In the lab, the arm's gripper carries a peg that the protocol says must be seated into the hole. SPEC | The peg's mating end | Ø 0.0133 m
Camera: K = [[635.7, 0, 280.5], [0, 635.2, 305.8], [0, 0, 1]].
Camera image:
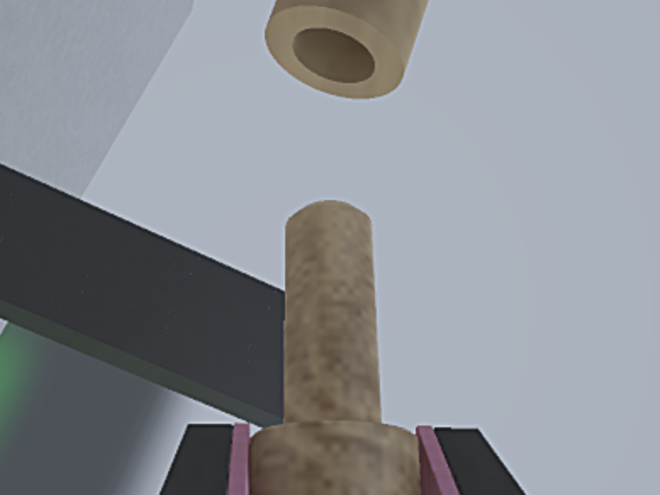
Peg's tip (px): (328, 216)
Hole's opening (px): (333, 57)
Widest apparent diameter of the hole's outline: 87 px
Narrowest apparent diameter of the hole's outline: 49 px
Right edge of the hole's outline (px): (374, 71)
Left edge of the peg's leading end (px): (297, 214)
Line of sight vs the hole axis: 59°
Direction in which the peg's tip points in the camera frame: [0.01, -0.92, 0.38]
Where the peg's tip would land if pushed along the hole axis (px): (379, 66)
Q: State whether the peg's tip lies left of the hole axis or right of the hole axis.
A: Right
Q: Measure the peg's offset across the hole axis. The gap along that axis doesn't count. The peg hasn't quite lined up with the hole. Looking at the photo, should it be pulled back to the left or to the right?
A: It should be pulled back to the left.
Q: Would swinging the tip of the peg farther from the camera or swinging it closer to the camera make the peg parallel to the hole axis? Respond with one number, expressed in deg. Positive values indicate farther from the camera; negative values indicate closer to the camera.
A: -14
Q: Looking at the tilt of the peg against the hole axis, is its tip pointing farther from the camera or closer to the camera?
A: Farther
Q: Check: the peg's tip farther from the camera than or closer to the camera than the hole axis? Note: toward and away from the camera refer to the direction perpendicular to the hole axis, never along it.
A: Closer
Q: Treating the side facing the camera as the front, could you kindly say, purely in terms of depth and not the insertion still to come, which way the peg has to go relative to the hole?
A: Toward the back
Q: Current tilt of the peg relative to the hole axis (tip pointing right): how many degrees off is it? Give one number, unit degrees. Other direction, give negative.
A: -17
